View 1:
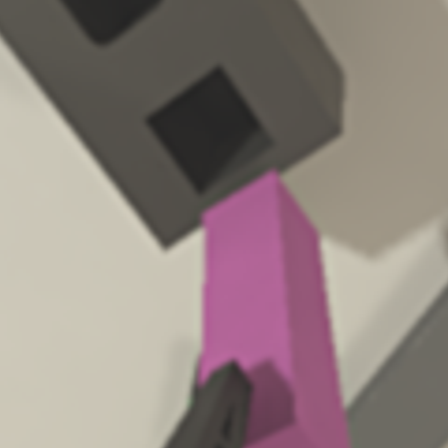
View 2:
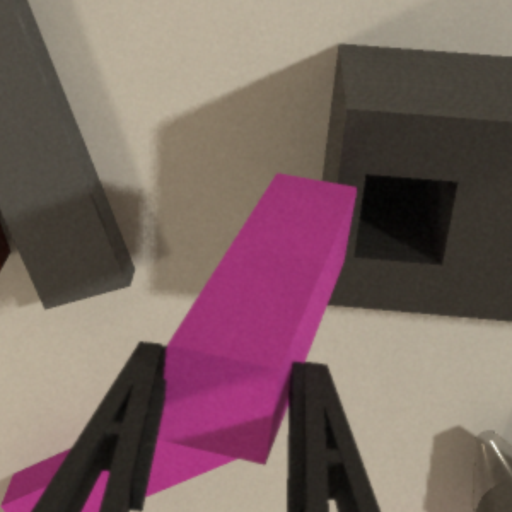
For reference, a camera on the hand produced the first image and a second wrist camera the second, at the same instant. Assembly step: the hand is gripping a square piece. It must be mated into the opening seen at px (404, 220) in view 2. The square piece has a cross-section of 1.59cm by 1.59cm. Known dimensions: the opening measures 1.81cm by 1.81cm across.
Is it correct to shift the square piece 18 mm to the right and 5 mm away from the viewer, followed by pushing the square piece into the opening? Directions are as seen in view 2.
Not yet. Swing the square piece's back end 10.3° to the right and 3.1° away from the viewer, pivoting on its tip. Turn it 2.0° anticlockwise, as seen from its back end. Then make that move, and guide it straight in.
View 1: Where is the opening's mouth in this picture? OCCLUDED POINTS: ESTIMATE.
(209, 132)
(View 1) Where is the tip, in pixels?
(262, 223)
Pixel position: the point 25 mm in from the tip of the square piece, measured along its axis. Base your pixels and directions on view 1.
(266, 293)
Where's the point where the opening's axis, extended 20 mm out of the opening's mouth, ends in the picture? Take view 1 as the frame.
(196, 163)
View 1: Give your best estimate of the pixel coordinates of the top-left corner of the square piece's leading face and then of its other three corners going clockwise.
(204, 213), (274, 169), (319, 232), (250, 273)
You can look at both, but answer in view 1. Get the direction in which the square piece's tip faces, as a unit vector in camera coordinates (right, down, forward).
[-0.01, -0.63, 0.78]
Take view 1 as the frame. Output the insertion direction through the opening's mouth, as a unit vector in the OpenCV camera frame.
[0.10, -0.50, 0.86]
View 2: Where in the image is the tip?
(310, 217)
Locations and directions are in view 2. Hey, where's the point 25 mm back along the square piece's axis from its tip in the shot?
(285, 267)
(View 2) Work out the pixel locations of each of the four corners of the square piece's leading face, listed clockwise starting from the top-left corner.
(276, 172), (357, 187), (343, 261), (266, 246)
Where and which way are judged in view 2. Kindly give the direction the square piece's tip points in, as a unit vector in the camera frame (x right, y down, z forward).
[0.27, -0.46, 0.85]
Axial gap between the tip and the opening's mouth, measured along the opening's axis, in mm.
5 mm
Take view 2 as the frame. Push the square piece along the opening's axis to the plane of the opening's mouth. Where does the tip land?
(310, 209)
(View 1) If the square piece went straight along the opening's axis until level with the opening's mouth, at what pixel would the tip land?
(263, 215)
